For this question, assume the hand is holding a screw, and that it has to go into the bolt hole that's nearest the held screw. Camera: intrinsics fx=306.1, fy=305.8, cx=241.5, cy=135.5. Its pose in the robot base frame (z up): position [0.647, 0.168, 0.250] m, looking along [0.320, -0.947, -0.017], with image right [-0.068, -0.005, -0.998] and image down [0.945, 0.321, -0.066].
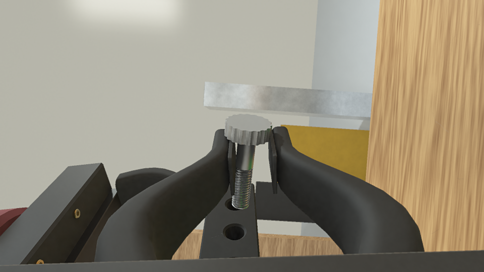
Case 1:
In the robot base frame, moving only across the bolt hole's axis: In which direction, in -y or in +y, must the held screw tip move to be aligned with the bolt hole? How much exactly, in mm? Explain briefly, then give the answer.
Move right ≈ -2.9 mm, along [-0.08, -0.03, -1.00]
Move away from the camera ≈ 0.9 mm, along [-0.11, -0.99, 0.04]
y: -2.9 × -0.03 + 0.9 × -0.99 = -0.8 mm
Answer: -y, 0.8 mm

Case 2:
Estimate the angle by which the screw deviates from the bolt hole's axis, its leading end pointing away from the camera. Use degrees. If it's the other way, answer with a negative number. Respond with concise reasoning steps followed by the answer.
If it were straight, the screw would be seen about 52° from end-on
It's seen about 53° from end-on
Its back end leans 53 - 52 = 1° away from the camera, so its leading end points towards the camera
Answer: -1

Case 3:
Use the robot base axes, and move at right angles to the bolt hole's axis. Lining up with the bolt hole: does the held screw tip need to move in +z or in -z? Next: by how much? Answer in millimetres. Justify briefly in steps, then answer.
Move right ≈ -2.9 mm, along [-0.08, -0.03, -1.00]
Move away from the camera ≈ 0.9 mm, along [-0.11, -0.99, 0.04]
z: -2.9 × -1.0 + 0.9 × 0.04 = 2.9 mm
Answer: +z, 2.9 mm

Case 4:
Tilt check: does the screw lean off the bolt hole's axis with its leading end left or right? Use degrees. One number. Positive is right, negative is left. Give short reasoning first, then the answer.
Leading end at (240, 204)
30 mm back along its center line: (246, 146)
If it were straight, that would be at (239, 146)
The difference has a component of 7.1 px right
At about 2.39 px/mm, that's 7.1 / 2.39 = 3.0 mm
Its back end leans asin(3.0 / 30) = 6° that way, so its leading end points left
Answer: -6

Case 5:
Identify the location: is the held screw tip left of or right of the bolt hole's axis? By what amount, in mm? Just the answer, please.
Right, 2.9 mm

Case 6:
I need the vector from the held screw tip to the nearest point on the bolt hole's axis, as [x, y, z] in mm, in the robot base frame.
[0.1, -0.8, 2.9]

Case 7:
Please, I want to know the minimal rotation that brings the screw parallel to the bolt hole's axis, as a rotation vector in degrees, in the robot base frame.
[1, 6, -2]

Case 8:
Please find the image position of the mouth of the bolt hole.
(234, 231)

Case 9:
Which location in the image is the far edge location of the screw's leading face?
(240, 199)

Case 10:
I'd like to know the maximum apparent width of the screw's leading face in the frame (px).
17 px

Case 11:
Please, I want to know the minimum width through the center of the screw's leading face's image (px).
10 px

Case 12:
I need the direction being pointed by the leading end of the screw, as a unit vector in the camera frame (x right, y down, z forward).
[-0.09, 0.91, 0.41]

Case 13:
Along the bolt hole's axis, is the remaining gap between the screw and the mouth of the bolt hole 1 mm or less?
No

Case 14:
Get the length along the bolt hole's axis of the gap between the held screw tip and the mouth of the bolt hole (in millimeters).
16.8 mm

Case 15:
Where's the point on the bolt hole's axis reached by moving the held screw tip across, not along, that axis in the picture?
(233, 203)

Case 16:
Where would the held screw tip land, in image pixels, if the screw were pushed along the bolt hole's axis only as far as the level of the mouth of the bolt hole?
(240, 232)

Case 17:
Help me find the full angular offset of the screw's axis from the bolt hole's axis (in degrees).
6°
